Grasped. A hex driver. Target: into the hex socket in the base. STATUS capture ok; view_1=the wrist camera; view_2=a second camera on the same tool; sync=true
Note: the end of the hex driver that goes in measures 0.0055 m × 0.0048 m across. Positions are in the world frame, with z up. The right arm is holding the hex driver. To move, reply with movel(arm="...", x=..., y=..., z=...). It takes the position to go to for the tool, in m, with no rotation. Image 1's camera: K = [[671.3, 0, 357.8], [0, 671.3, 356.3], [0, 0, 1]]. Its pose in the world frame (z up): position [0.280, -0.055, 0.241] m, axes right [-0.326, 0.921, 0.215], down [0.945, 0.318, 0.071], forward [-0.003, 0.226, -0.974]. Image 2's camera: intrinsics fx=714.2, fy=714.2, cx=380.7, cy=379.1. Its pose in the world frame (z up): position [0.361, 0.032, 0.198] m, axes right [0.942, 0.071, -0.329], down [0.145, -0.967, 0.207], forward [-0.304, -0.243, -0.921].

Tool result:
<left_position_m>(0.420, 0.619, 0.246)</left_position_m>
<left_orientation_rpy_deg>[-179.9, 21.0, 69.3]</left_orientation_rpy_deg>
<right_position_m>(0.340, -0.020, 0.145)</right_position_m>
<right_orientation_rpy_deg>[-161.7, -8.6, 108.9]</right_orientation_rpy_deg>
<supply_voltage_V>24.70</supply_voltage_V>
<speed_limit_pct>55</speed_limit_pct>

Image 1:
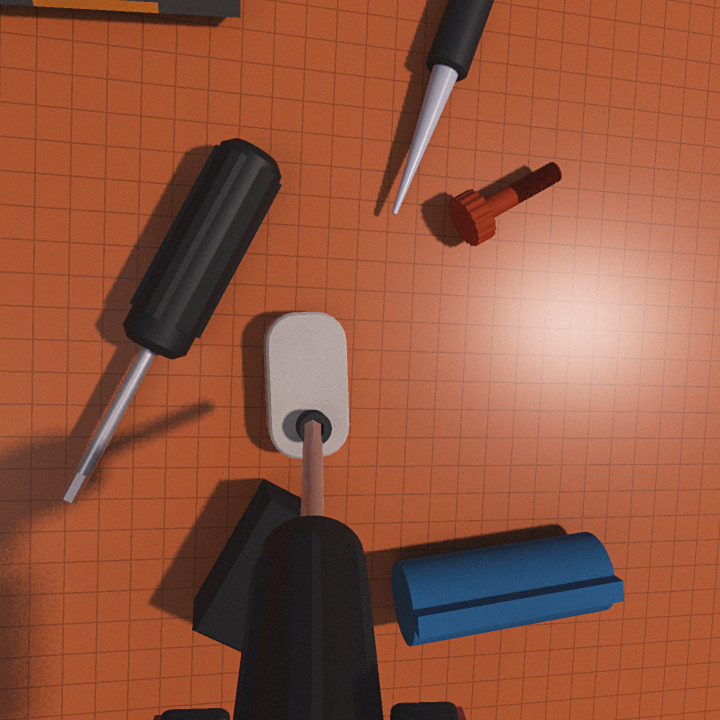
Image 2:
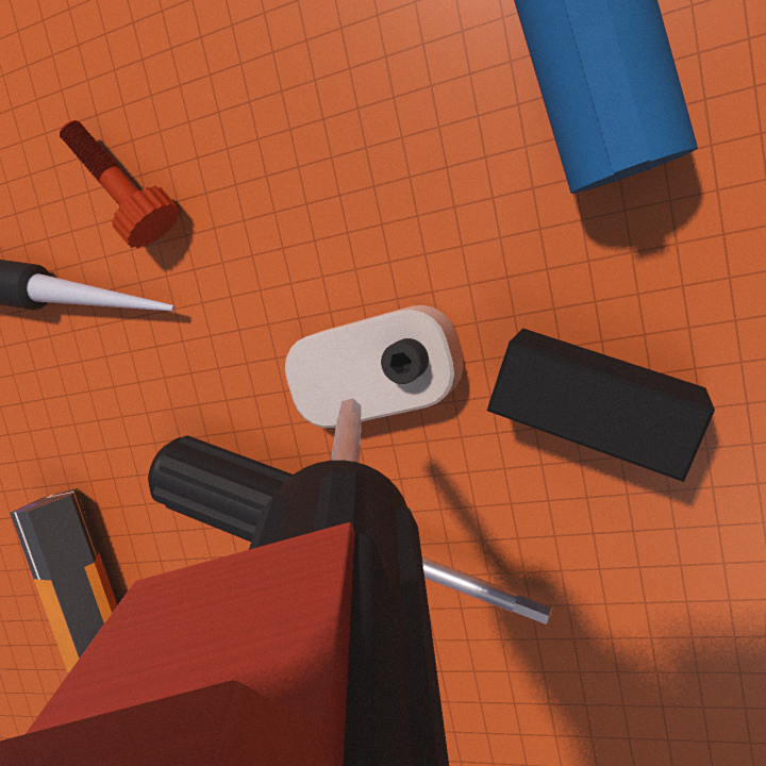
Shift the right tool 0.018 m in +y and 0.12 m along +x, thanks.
movel(arm="right", x=0.460, y=-0.002, z=0.145)
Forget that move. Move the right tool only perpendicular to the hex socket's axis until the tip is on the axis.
movel(arm="right", x=0.344, y=-0.014, z=0.145)
